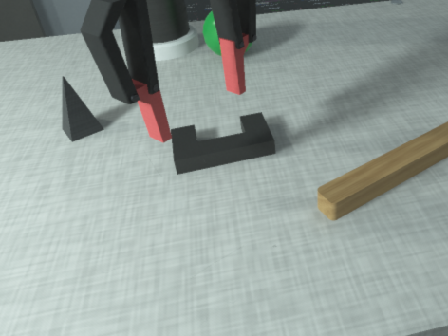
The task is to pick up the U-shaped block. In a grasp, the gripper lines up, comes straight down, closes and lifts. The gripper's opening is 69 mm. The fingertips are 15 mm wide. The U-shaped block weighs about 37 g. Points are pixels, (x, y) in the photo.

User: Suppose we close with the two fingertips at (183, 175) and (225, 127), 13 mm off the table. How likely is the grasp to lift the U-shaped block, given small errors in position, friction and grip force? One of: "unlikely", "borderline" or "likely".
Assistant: borderline
